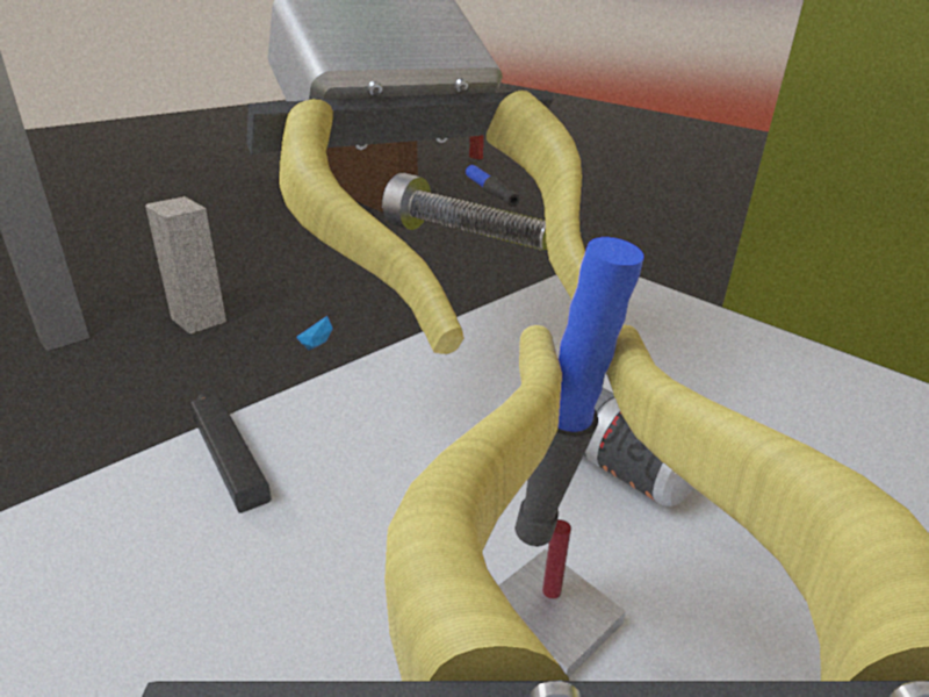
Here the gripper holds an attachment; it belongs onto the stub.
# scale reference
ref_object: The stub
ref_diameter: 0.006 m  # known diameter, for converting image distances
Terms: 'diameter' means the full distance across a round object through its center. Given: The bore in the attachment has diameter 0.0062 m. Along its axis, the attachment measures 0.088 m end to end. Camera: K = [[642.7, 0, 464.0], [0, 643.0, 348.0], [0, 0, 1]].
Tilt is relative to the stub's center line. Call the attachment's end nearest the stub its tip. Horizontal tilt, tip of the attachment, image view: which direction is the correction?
Right
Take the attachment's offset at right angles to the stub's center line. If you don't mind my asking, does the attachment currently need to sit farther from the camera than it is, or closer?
farther
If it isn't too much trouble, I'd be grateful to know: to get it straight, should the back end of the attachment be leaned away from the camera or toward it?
Away
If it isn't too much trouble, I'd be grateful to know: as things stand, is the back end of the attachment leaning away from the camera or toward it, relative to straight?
Toward
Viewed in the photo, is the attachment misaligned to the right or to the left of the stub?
Left
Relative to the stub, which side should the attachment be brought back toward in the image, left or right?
Right
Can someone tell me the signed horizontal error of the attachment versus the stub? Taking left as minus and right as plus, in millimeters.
-7.5 mm
